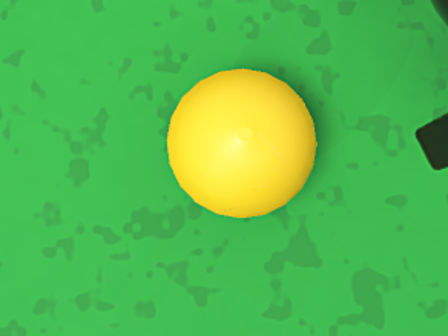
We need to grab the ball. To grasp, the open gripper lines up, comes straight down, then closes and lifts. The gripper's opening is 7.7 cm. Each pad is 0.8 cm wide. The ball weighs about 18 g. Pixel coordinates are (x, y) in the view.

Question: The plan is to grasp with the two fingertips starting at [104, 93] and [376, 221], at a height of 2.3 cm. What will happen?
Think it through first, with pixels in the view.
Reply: Way in: clear.
The fingers overlap it by 1.6 cm from their tips.
Width at the pads: 3.7 cm
Once gripped, the pads press on it about 10° from head-on.
Weight: about 18 g
Center of mass: [241, 142], 0.4 cm horizontally from the middle of where it's gripped
The pads can hold that.
Answer: It's held firmly, and lifts cleanly.
